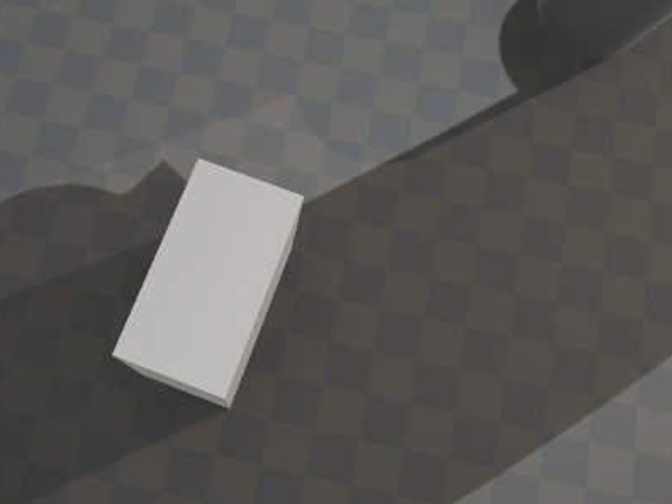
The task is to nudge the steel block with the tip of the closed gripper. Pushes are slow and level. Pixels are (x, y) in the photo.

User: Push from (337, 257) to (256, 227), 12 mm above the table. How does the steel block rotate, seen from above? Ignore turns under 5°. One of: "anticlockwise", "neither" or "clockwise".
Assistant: anticlockwise
